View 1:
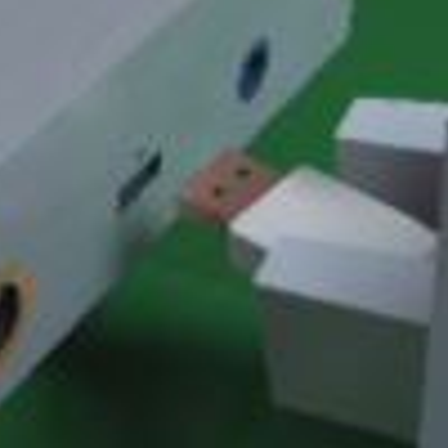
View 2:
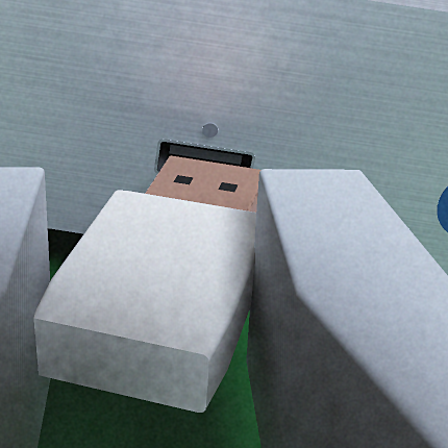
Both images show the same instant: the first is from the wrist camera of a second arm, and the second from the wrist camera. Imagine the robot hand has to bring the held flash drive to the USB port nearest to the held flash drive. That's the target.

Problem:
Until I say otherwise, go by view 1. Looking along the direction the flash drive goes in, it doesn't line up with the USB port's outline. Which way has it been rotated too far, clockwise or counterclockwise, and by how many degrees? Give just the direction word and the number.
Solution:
counterclockwise 6.2
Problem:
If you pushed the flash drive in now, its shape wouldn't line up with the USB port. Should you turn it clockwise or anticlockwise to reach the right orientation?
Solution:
Turn it clockwise.
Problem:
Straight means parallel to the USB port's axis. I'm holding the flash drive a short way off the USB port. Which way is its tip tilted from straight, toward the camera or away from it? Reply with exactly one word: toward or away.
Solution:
away
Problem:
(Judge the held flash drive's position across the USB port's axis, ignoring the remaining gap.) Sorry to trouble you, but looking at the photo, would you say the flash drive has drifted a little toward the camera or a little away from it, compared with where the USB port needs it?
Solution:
toward
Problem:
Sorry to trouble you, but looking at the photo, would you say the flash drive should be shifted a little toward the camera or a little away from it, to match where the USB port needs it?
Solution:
away
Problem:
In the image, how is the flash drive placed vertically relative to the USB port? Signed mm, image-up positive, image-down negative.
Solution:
+3.6 mm
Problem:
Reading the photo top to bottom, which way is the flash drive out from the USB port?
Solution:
Toward the top
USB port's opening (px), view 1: (139, 182)
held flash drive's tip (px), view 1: (200, 178)
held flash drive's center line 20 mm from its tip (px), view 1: (310, 236)
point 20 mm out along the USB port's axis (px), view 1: (259, 227)
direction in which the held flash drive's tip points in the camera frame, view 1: [-0.75, -0.43, 0.50]
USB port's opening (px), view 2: (204, 163)
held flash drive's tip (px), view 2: (216, 178)
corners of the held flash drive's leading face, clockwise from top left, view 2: (169, 154), (266, 169), (263, 202), (168, 187)
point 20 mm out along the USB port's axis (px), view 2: (194, 250)
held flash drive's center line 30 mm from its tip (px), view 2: (139, 322)
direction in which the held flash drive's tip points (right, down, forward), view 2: [0.31, -0.52, 0.80]
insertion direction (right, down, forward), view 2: [0.12, -0.58, 0.80]
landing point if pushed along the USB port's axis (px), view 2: (219, 141)
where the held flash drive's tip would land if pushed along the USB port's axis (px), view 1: (144, 158)
